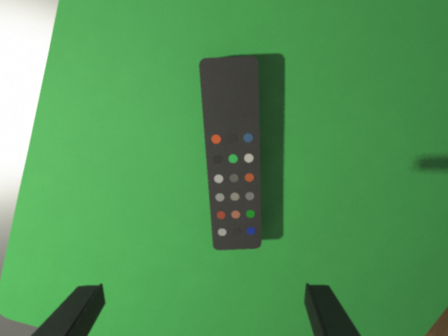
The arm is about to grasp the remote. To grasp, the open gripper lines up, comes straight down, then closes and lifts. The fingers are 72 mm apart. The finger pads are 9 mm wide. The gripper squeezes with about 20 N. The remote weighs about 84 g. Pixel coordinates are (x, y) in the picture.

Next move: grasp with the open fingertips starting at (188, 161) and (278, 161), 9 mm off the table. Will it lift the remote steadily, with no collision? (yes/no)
yes
